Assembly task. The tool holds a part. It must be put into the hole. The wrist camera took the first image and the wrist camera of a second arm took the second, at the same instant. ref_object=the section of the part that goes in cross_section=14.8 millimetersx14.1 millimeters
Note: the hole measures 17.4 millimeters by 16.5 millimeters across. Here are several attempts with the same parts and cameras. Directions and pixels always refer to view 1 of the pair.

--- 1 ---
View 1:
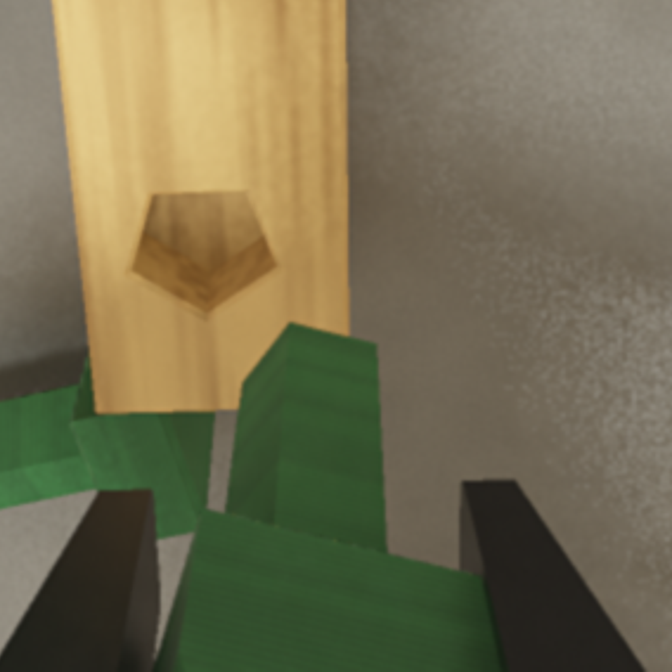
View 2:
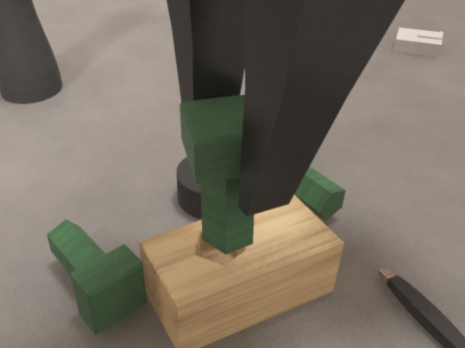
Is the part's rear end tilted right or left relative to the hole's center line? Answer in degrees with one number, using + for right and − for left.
-3.1

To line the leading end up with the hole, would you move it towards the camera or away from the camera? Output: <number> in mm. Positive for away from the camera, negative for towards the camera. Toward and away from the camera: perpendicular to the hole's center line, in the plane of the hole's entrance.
-3.5

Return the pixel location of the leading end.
[317, 381]

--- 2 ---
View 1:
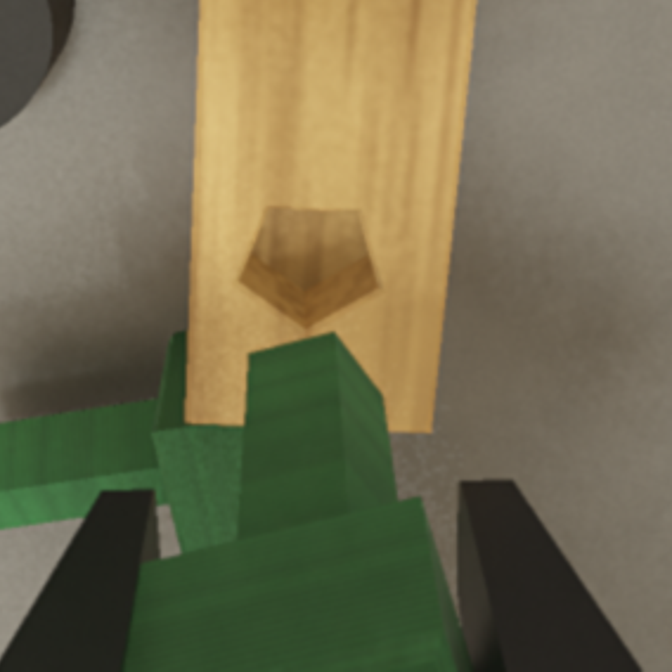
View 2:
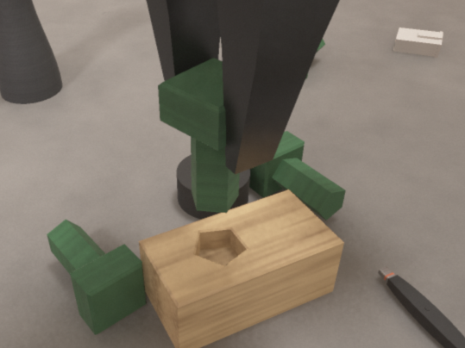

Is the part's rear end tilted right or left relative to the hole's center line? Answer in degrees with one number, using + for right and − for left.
0.0

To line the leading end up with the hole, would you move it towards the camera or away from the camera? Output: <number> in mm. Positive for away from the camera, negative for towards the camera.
-2.0

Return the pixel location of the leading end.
[307, 393]

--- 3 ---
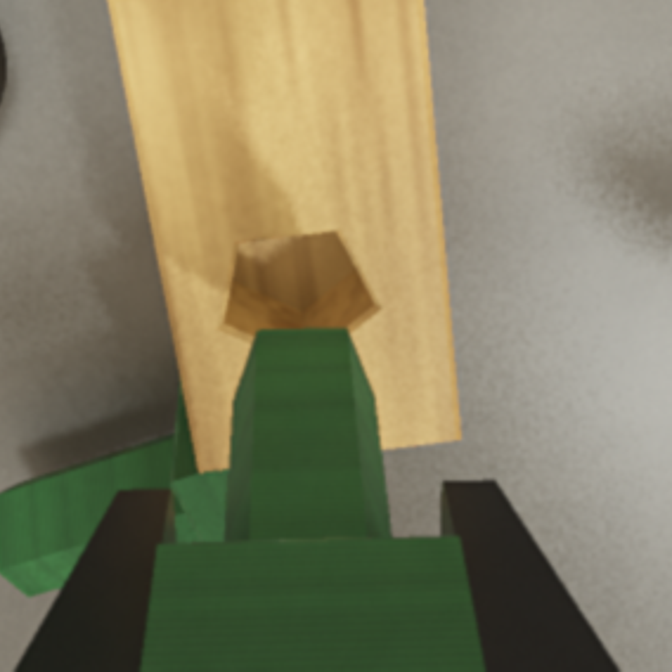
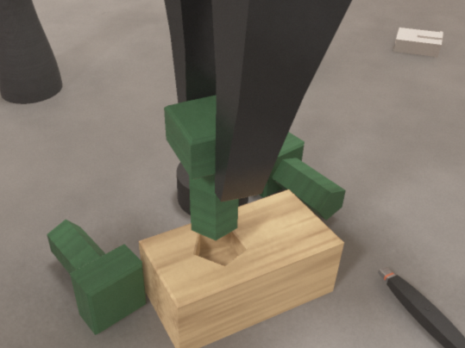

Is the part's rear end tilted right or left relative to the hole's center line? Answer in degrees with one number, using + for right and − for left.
-1.4

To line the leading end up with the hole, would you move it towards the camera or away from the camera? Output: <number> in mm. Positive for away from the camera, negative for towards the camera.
-2.3

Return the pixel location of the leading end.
[303, 379]
